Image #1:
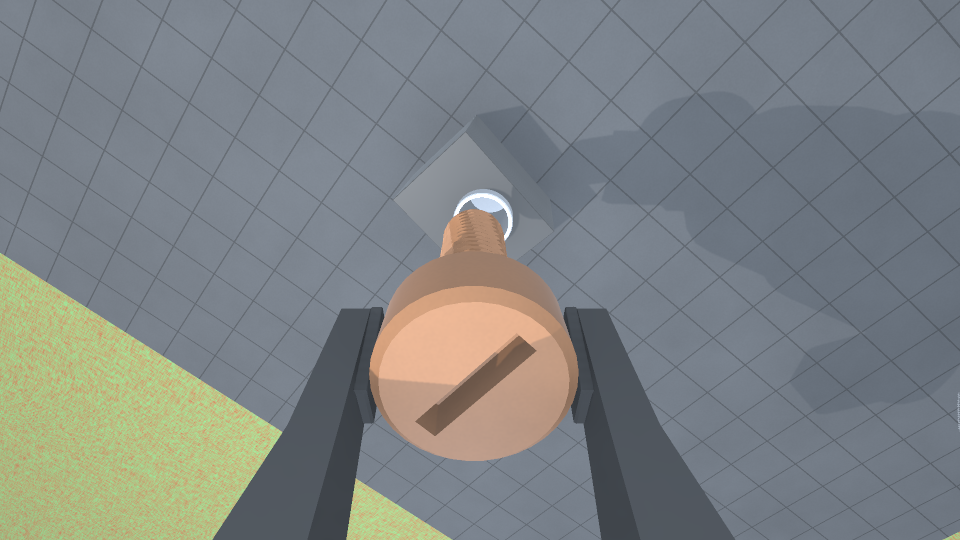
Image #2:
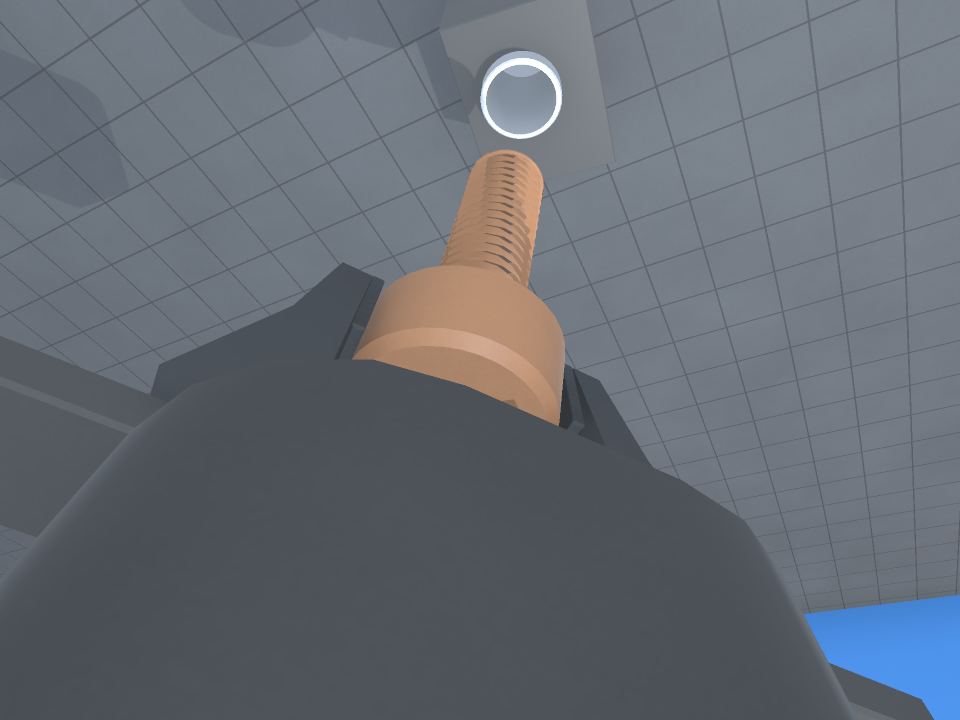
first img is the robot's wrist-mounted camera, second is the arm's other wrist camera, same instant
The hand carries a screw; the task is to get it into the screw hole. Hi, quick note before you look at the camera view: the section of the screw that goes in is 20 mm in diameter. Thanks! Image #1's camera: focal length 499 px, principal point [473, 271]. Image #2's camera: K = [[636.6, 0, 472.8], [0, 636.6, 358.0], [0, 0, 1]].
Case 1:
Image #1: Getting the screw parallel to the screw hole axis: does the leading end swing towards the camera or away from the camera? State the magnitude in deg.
3° towards
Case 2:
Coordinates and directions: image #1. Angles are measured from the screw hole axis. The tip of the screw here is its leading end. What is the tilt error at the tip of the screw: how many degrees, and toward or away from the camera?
3° away from the camera
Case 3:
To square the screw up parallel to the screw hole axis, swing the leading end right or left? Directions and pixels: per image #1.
right
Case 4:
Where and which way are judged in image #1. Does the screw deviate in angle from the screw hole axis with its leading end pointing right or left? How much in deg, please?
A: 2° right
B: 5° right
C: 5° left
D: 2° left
C
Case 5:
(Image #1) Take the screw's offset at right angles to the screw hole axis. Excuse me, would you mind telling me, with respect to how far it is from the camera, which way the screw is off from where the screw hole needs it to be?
Too near the camera
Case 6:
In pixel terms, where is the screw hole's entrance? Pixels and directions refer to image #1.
[482, 222]
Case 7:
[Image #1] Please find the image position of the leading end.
[473, 236]
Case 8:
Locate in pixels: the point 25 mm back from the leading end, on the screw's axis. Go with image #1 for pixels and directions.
[473, 265]
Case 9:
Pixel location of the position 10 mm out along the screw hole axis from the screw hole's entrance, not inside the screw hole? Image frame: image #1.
[480, 230]
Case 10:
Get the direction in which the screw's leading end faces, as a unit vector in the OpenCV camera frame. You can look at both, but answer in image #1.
[0.00, -0.39, 0.92]
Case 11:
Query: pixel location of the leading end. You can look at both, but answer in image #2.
[507, 183]
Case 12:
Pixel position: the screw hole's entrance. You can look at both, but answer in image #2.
[521, 100]
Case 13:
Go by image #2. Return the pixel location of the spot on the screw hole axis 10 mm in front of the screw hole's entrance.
[520, 115]
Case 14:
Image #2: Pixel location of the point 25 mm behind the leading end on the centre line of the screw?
[493, 235]
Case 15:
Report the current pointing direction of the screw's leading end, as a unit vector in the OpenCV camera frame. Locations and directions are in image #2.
[0.16, -0.69, 0.71]
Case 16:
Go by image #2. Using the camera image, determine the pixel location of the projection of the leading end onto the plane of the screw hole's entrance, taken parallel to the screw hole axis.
[510, 122]
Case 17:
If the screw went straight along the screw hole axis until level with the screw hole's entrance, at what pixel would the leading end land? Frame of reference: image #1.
[482, 204]
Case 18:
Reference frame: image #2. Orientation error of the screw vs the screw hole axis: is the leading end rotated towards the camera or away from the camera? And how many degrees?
1° away
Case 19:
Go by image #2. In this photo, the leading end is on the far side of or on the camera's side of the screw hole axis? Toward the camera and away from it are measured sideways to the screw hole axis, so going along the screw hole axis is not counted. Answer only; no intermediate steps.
far side
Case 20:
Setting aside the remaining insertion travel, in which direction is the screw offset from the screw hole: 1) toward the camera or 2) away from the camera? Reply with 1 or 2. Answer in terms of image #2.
2
